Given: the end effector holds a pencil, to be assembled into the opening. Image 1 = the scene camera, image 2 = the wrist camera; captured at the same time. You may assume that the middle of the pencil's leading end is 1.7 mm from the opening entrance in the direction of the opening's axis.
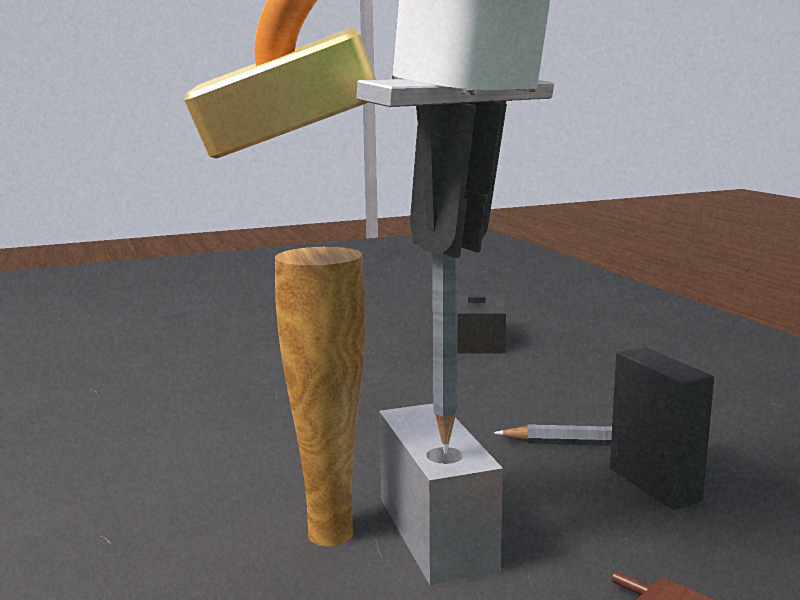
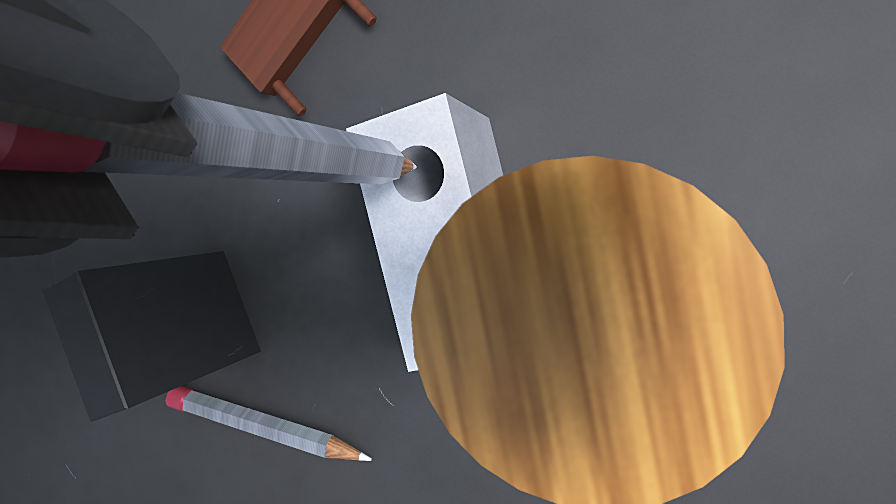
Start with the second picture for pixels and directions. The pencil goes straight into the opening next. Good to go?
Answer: Yes. It's lined up and straight, so push it straight in.
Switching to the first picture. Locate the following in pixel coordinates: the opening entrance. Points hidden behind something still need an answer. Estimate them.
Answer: [444, 455]
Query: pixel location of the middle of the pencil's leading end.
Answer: [445, 453]
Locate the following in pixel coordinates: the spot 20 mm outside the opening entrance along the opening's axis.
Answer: [444, 407]
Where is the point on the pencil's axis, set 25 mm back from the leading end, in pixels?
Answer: [445, 393]
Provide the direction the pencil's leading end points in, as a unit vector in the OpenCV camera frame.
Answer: [0.02, 0.96, 0.26]
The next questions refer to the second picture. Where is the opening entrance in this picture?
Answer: [417, 173]
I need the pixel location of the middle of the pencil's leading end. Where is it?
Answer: [414, 166]
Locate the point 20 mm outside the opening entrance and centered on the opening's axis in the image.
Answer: [383, 170]
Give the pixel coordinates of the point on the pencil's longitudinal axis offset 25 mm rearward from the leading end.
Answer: [369, 160]
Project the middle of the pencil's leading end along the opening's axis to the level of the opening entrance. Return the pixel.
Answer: [417, 167]
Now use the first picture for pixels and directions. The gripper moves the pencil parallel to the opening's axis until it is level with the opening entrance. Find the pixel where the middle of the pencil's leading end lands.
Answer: [445, 457]
